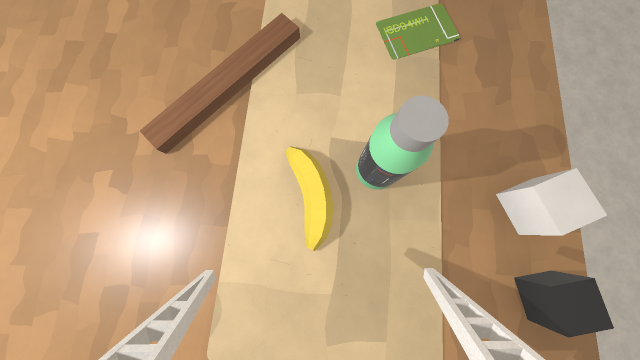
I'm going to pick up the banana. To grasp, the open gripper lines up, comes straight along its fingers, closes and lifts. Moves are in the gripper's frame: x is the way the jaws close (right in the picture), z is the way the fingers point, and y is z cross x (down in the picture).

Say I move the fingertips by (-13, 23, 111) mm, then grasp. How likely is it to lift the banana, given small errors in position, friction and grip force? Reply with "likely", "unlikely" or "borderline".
likely

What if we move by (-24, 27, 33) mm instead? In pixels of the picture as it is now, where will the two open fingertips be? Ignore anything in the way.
(205, 274) and (361, 272)

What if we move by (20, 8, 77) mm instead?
(279, 217) and (407, 216)

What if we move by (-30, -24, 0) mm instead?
(143, 233) and (366, 231)

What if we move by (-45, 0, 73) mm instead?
(196, 211) and (328, 210)

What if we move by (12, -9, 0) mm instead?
(236, 259) and (450, 257)

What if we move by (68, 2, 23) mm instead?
(346, 249) and (523, 247)

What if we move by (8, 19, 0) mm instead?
(236, 303) and (435, 302)

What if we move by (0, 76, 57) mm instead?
(257, 303) and (383, 302)
